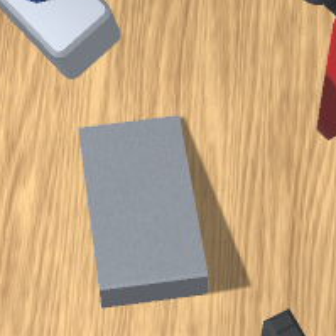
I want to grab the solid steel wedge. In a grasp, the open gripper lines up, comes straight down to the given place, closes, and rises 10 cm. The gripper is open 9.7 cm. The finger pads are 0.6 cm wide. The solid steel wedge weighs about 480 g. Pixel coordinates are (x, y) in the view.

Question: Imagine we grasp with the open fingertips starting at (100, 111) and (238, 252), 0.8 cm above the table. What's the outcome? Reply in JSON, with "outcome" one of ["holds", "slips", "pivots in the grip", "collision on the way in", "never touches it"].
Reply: {"outcome": "slips"}
